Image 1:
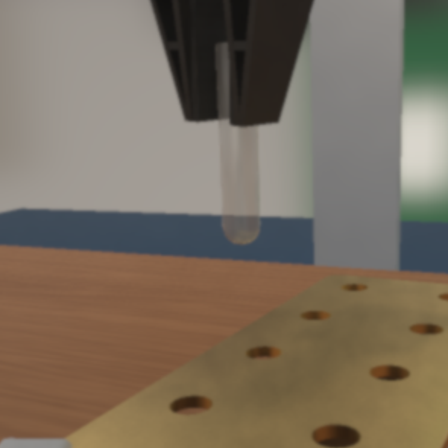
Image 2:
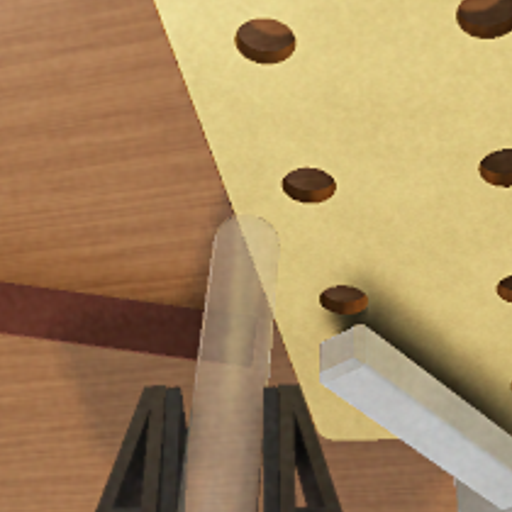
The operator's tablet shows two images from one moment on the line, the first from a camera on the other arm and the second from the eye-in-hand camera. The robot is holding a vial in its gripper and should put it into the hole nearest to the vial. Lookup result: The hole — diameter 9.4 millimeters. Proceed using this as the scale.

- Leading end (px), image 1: [242, 243]
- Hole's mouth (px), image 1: [263, 352]
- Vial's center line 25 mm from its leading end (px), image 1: [238, 135]
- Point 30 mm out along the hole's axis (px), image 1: [259, 237]
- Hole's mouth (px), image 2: [265, 41]
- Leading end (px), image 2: [249, 221]
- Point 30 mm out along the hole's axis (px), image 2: [246, 192]
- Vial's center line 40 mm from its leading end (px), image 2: [218, 501]
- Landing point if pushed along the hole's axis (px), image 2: [266, 72]
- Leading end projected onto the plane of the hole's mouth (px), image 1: [247, 360]

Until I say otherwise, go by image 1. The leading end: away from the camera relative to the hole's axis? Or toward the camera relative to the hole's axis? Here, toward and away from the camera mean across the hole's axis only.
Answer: Toward

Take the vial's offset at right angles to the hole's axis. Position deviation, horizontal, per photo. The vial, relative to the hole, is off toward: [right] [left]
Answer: Left

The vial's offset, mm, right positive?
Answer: -4.2 mm

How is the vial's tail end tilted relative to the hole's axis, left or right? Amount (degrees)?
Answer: Right, 1°

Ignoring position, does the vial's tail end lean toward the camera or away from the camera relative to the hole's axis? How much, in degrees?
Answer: 0°

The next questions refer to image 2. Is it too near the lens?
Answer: No

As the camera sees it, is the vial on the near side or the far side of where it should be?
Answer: the far side
